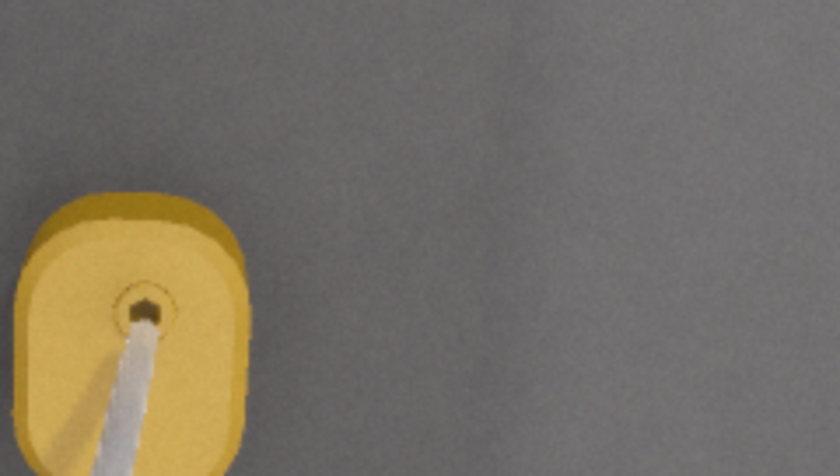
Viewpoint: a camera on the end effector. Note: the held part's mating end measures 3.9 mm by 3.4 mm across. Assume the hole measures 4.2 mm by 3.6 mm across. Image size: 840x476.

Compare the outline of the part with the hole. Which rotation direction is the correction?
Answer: Counterclockwise

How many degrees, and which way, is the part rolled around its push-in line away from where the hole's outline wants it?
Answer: 15° clockwise.

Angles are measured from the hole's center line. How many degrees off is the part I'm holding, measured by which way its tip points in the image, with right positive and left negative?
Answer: 3°

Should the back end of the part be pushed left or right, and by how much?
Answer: Right, 3°
